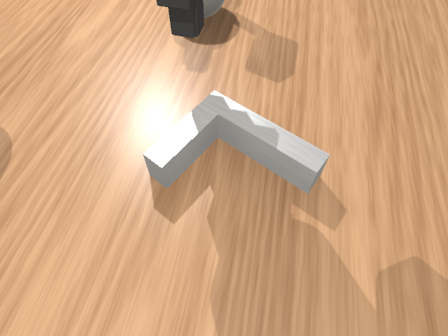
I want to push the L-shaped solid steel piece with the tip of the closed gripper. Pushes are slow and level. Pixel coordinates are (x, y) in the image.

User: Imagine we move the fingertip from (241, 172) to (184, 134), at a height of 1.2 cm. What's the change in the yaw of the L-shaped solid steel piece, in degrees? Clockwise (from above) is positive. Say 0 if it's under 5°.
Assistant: 9
